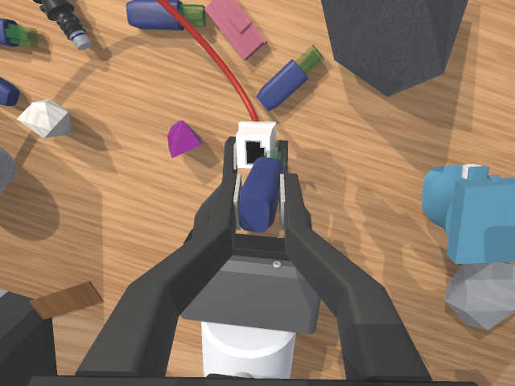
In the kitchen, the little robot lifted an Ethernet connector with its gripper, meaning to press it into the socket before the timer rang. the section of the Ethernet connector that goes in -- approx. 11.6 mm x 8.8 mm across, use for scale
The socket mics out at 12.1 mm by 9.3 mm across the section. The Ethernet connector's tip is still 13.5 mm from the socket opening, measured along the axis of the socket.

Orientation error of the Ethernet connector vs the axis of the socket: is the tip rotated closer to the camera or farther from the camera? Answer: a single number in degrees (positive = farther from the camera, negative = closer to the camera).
-1

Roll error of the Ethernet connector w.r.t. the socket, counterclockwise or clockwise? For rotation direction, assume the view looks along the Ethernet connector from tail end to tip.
Clockwise

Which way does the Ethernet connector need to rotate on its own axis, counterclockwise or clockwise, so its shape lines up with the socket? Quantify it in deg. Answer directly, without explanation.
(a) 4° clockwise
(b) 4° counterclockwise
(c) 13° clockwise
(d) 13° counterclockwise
b

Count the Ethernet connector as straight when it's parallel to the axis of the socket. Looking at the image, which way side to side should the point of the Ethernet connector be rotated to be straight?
Left

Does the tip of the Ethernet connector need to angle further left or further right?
Further left

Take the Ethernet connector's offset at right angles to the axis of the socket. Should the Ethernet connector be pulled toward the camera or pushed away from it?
pushed

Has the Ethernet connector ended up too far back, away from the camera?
No

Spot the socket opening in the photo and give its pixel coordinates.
(253, 152)

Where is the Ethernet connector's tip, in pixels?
(273, 162)

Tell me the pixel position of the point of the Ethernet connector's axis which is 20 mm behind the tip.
(266, 179)

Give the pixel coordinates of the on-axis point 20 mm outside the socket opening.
(247, 167)

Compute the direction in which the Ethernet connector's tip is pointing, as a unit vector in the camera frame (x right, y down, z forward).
[0.16, -0.44, 0.89]

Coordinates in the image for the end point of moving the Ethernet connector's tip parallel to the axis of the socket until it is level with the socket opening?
(274, 152)

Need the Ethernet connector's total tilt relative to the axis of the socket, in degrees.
4
